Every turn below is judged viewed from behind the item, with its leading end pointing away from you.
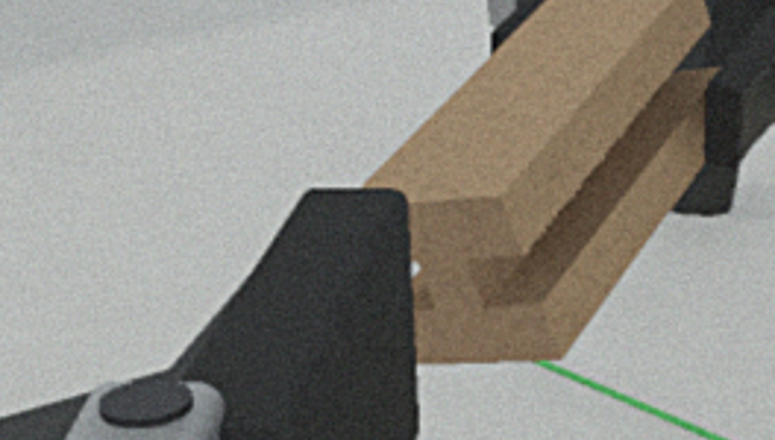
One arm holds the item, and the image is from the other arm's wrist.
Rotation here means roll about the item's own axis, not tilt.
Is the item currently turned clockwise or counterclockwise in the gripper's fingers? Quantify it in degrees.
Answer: 20° clockwise
